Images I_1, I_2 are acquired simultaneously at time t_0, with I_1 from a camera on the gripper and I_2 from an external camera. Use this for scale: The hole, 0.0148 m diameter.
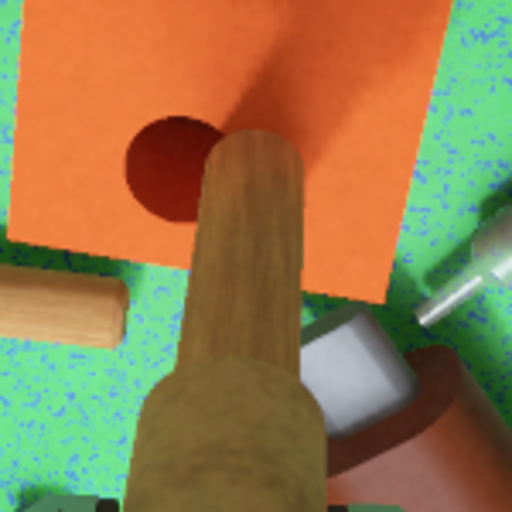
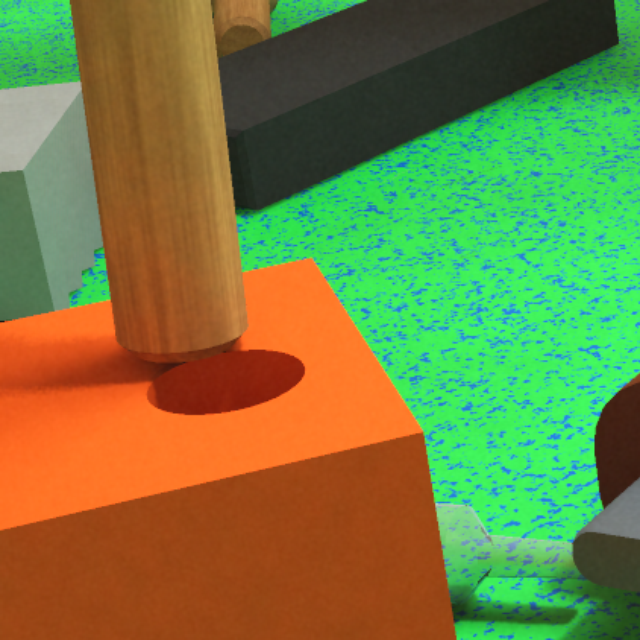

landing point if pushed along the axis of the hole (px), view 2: (186, 354)

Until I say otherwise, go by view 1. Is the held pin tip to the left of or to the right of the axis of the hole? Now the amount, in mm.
right, 8.9 mm

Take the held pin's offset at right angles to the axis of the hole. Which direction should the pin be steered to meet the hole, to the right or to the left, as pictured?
It should be steered to the left.

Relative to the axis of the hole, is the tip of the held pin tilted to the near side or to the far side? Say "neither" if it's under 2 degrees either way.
near side
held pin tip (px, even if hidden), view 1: (255, 169)
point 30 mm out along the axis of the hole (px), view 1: (150, 283)
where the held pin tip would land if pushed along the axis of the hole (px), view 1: (256, 166)
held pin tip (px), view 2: (184, 345)
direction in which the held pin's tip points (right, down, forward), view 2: [0.04, 0.93, 0.36]
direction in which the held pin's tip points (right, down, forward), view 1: [0.01, -0.58, 0.81]

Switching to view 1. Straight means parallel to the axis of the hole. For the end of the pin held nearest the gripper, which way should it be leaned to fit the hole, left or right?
left

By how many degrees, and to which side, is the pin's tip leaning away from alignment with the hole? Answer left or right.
2 degrees, left
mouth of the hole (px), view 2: (226, 381)
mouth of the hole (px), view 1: (182, 171)

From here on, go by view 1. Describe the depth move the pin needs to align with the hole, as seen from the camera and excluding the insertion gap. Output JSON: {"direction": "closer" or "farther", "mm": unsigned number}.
{"direction": "farther", "mm": 3.0}

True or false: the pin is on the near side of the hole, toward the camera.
True
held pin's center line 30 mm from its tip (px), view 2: (145, 38)
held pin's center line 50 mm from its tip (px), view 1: (233, 414)

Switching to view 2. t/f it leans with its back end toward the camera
false
